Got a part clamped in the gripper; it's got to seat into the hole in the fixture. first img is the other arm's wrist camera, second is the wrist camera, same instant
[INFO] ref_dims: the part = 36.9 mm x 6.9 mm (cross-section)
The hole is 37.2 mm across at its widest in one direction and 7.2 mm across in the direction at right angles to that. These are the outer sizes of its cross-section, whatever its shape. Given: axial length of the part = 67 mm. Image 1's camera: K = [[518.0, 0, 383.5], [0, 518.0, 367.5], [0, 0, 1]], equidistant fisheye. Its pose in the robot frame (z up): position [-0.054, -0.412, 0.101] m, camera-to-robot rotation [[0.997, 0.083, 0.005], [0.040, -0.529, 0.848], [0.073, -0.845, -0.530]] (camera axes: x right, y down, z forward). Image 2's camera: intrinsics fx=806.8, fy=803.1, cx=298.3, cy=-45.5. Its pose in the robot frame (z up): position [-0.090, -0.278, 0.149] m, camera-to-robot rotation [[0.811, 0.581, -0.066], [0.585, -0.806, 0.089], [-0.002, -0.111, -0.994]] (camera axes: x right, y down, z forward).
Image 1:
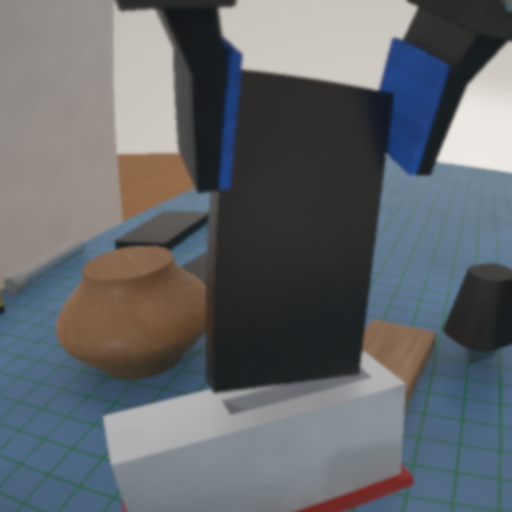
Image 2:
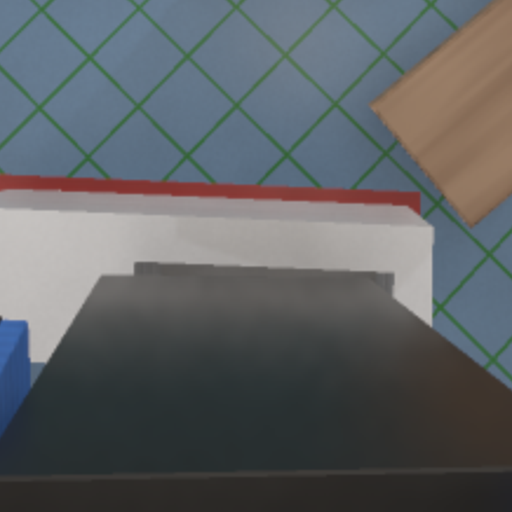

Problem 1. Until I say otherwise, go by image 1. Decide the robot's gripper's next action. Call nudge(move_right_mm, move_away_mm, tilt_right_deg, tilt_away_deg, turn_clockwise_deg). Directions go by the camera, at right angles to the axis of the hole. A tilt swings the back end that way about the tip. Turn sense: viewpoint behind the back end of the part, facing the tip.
nudge(3.1, 1.7, -6, -4, 0)
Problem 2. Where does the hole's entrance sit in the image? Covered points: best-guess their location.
(298, 388)
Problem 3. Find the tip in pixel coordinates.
(285, 378)
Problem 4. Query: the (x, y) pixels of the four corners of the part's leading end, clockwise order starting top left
(205, 381), (346, 364), (359, 375), (213, 394)
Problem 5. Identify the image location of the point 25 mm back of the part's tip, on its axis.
(291, 274)
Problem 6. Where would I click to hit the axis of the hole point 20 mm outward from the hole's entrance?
(294, 311)
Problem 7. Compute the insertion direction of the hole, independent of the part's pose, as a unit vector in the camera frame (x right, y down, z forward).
[-0.03, 0.88, 0.47]
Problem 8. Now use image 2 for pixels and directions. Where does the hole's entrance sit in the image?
(263, 293)
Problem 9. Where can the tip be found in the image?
(236, 302)
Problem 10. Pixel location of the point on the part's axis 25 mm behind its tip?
(249, 348)
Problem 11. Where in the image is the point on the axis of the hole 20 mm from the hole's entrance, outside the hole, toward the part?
(256, 329)
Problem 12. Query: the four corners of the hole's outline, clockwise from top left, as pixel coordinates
(134, 261), (394, 272), (393, 326), (130, 314)
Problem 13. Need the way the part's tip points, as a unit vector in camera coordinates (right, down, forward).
[-0.13, 0.22, 0.97]
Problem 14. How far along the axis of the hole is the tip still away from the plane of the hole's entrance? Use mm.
4.0 mm
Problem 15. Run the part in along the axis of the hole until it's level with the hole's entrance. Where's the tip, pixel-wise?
(238, 296)
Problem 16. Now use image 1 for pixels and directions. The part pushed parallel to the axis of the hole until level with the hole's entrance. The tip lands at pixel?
(286, 393)
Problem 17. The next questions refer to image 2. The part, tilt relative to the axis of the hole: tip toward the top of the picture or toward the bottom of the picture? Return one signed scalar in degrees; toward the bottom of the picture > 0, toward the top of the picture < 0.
1
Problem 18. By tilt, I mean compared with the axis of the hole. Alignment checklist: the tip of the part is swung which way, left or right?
left
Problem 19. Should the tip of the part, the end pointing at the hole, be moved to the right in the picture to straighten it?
Yes
